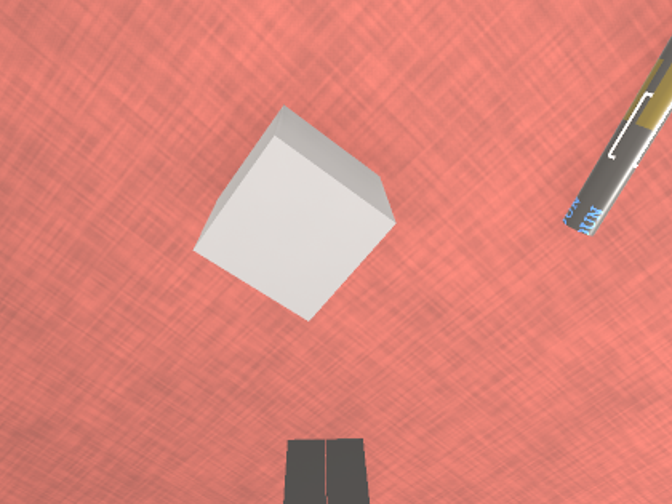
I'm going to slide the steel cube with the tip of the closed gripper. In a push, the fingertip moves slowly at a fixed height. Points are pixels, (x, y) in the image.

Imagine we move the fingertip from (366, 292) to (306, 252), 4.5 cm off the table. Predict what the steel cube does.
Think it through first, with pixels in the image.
In the image, it goes mostly left.
The center of mass is at (295, 209). Projected to the push's height, it's at (294, 224).
The push's line passes below the center of mass.
Pushing left, below the center of mass, turns it clockwise.
Answer: It slides, and turns clockwise by about 10° (seen from above).
